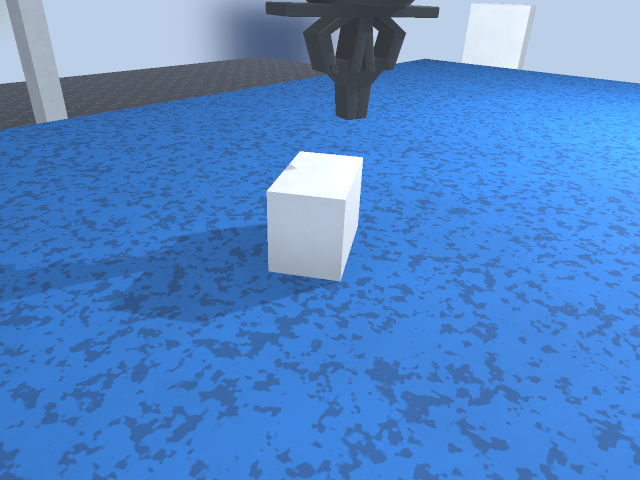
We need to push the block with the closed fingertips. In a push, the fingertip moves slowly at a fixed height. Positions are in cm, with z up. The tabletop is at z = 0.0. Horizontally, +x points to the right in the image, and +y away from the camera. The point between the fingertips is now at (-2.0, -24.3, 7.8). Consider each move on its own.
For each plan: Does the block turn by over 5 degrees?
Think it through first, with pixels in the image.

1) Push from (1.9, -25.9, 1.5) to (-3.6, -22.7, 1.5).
Center of mass: (318, 211)
Path: (407, 222) to (321, 200)
Looking along the push, its line passes 3.8 cm right of the center of mass.
Pushing on the right turns it counterclockwise.
Answer: Yes

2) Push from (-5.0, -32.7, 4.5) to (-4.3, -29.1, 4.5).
Center of mass: (318, 211)
Path: (296, 222) to (312, 194)
Looking along the push, its line passes 0.1 cm right of the center of mass.
That leaves almost no lever to turn it.
Answer: No
